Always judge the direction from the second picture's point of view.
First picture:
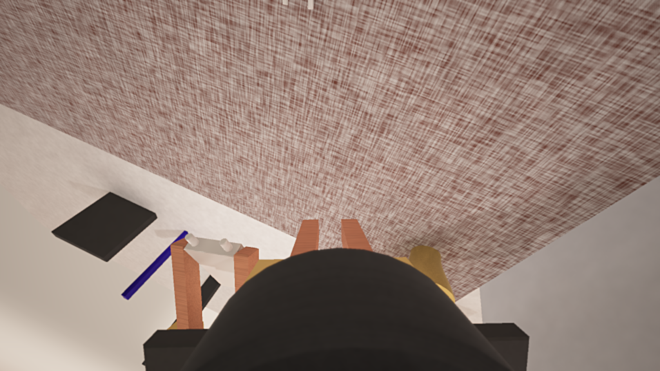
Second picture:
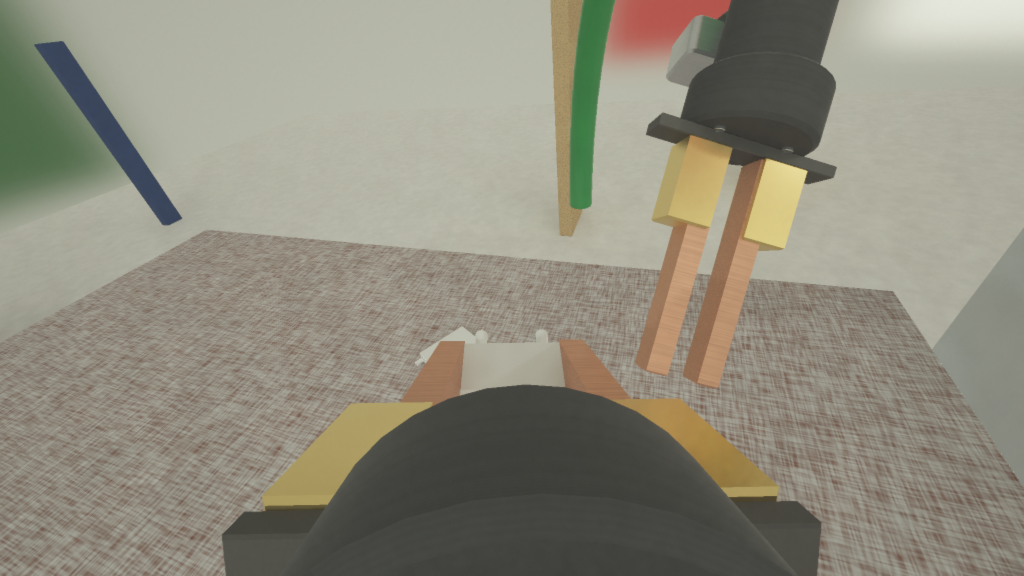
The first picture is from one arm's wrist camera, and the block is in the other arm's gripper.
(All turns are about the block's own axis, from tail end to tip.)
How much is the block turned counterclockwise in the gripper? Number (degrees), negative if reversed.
0
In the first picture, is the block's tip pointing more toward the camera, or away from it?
Toward
